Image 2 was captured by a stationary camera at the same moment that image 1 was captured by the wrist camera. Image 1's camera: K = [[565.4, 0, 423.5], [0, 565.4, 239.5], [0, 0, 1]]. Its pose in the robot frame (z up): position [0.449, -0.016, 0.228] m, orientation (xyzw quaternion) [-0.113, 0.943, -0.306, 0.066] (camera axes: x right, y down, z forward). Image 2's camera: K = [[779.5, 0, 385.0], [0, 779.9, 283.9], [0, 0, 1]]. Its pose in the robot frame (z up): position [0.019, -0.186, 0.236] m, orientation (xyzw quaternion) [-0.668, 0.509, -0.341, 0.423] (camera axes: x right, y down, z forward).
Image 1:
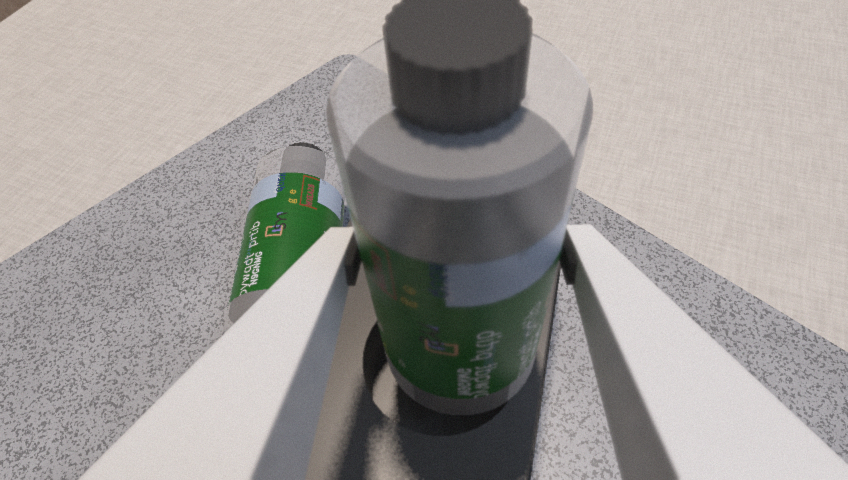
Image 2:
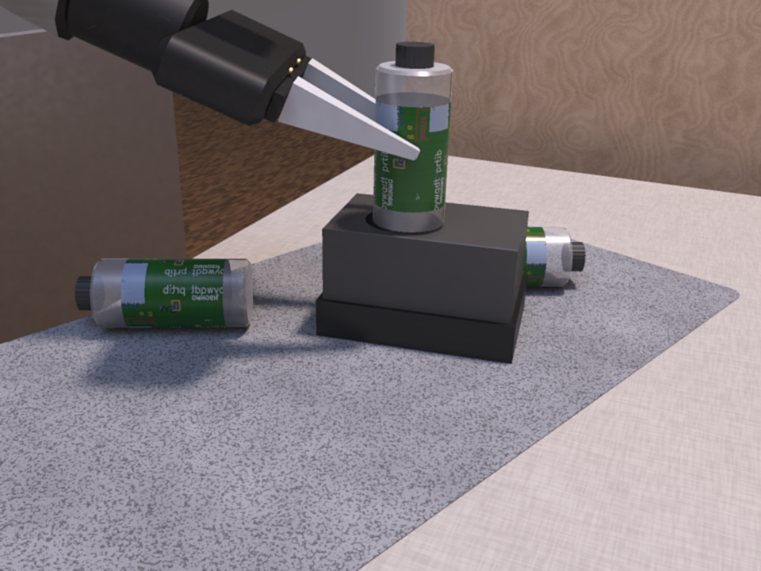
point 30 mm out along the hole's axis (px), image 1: (437, 305)
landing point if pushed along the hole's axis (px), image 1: (460, 345)
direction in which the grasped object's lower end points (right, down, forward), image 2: [-0.02, 0.91, 0.41]

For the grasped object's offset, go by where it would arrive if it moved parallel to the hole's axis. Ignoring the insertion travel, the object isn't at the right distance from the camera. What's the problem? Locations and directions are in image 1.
It's too far from the camera.

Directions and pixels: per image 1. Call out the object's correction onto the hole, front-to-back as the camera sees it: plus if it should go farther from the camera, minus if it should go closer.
-3.5 mm
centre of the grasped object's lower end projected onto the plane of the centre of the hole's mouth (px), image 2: (408, 223)
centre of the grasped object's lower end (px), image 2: (408, 222)
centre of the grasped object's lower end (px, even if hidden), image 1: (460, 344)

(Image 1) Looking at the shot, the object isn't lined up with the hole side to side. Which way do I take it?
Left
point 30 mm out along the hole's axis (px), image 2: (404, 173)
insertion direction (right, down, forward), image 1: [0.06, 0.59, 0.80]
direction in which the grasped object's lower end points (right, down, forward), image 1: [0.06, 0.59, 0.80]
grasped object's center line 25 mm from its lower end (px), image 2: (409, 183)
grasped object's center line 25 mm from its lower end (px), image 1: (459, 302)
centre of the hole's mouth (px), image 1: (440, 356)
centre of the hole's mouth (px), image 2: (402, 219)

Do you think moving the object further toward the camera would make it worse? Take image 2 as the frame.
Yes

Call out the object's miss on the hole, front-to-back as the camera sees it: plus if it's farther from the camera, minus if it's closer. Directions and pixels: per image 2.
-5.6 mm
